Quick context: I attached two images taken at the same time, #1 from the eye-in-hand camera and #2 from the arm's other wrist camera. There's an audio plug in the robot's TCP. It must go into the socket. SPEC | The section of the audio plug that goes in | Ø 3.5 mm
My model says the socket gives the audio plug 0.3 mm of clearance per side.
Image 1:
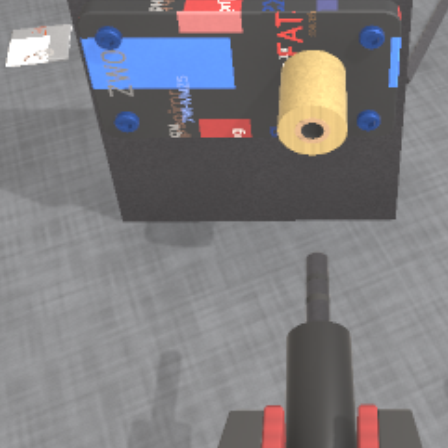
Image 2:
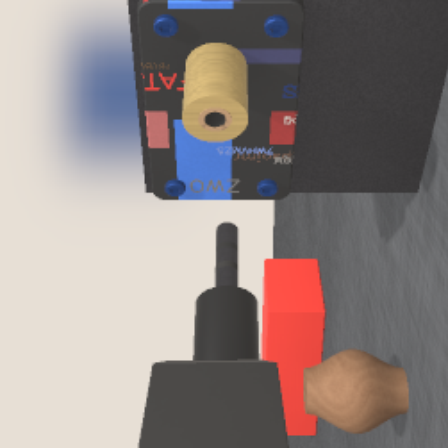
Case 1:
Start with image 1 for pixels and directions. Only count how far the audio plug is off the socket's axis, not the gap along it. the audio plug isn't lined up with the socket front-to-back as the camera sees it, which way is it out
back, away from the camera
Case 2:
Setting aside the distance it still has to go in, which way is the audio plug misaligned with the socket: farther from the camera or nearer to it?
Farther
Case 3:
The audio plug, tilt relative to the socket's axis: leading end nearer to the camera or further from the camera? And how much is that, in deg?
0 deg
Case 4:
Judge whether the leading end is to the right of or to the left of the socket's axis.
Right
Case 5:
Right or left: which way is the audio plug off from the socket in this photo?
It's off to the right.
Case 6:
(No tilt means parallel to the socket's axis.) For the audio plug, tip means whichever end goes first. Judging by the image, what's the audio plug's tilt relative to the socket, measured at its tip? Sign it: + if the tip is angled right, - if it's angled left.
-2°
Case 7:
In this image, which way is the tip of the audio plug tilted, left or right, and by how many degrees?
Left, 2 degrees
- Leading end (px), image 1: (316, 256)
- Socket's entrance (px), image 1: (312, 130)
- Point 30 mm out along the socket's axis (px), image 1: (309, 275)
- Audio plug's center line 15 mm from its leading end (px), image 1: (318, 345)
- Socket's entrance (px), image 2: (215, 119)
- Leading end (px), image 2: (227, 226)
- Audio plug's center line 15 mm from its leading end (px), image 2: (226, 310)
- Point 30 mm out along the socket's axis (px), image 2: (212, 257)
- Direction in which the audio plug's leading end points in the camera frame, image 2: [-0.01, -0.60, 0.80]
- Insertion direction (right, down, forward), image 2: [-0.01, -0.62, 0.79]
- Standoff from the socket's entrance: 25 mm
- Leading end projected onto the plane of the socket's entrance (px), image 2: (227, 115)
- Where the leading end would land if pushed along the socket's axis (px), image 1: (318, 140)
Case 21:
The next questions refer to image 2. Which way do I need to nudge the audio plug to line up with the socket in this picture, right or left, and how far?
Left, 2 mm
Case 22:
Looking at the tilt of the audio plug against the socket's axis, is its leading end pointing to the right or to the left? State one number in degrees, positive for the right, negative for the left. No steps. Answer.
0
